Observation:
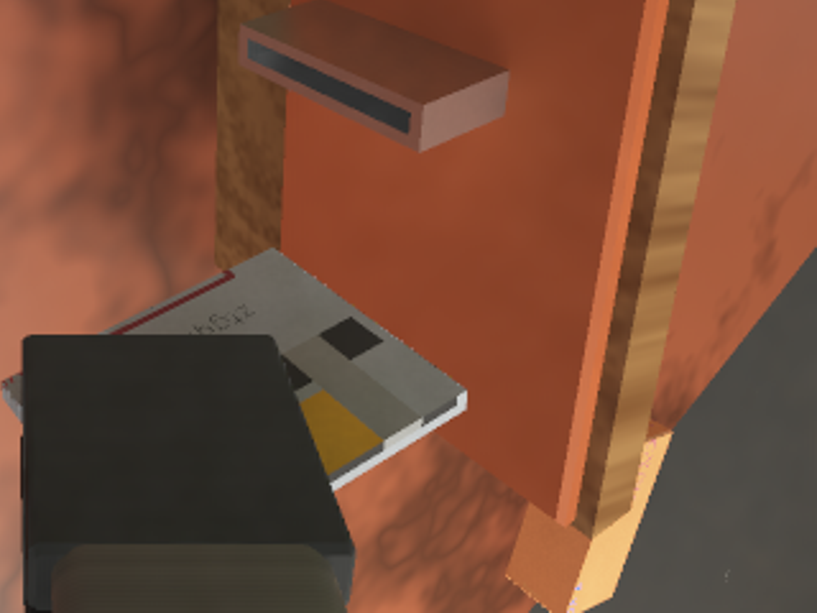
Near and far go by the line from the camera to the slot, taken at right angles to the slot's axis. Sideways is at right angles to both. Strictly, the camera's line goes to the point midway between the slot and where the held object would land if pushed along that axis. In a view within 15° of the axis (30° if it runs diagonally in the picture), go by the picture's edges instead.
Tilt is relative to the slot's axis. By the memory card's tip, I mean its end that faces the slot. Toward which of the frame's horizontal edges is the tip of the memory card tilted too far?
Toward the top edge
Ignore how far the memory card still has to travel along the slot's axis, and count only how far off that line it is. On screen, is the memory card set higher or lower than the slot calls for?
lower
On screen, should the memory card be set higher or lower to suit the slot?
higher
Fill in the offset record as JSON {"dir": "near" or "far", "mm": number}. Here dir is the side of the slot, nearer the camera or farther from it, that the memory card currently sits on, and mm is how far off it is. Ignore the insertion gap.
{"dir": "near", "mm": 9.6}
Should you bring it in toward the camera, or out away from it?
Out away from it
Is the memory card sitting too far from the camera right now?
No
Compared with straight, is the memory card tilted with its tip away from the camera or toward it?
It's tilted with its tip toward the camera.
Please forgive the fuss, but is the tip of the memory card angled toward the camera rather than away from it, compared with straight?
Yes
